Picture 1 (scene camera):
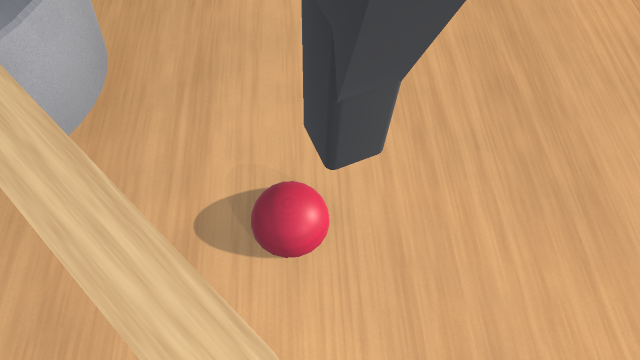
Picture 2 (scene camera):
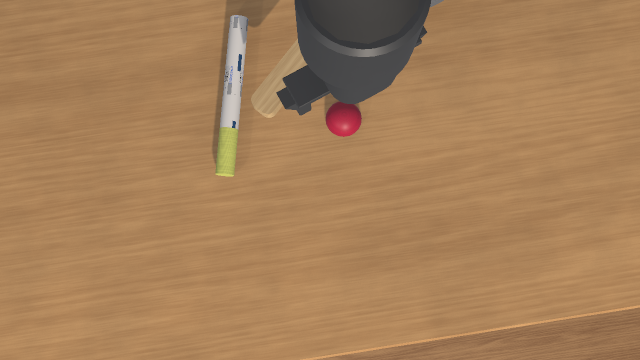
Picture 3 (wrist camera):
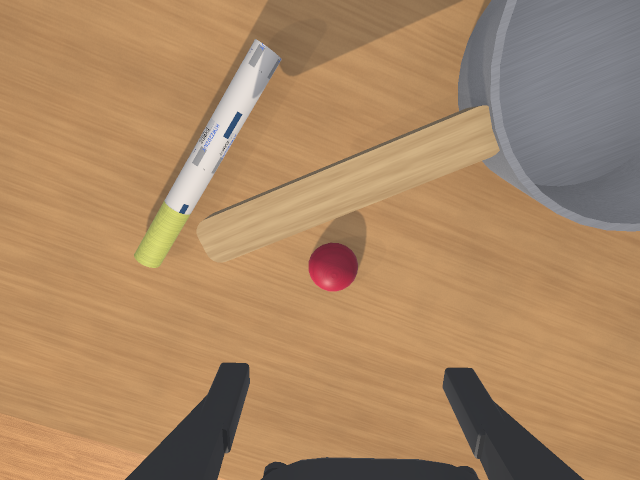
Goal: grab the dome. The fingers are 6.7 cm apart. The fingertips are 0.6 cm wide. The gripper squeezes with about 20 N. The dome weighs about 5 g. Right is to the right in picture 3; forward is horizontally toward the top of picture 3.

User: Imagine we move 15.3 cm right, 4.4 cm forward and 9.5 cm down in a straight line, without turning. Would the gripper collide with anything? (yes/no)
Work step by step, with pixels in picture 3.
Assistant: Path of the gripper's tip: (346, 375) to (608, 199)
Height above the table: 10.8 cm to 1.3 cm
After 16.3 cm, a finger hits the pan at (566, 217).
Answer: yes
